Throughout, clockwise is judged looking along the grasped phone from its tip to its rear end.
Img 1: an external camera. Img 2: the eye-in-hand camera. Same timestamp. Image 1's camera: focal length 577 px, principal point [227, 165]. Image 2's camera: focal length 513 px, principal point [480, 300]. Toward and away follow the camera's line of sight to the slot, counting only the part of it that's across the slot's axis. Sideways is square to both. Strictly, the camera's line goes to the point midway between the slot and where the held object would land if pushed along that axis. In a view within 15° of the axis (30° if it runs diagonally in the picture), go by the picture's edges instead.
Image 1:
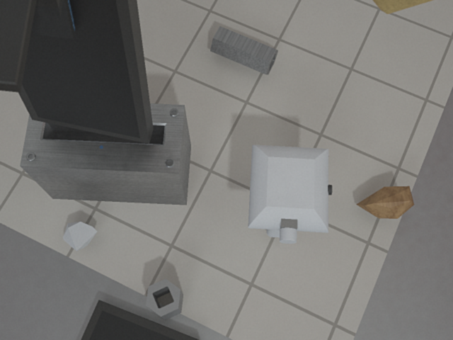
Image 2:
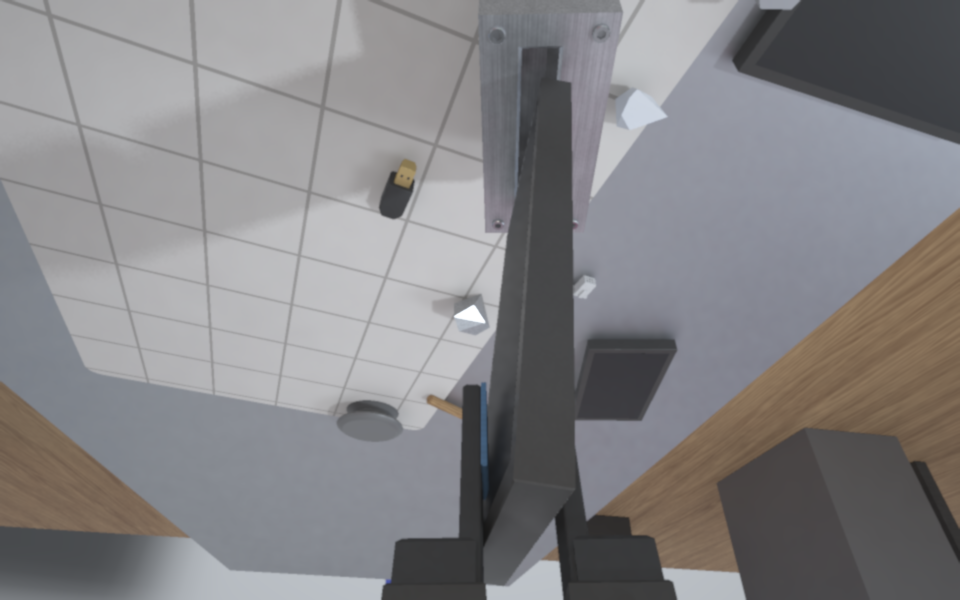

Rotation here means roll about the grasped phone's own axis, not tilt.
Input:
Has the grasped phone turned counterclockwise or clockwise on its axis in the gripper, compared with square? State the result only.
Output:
counterclockwise
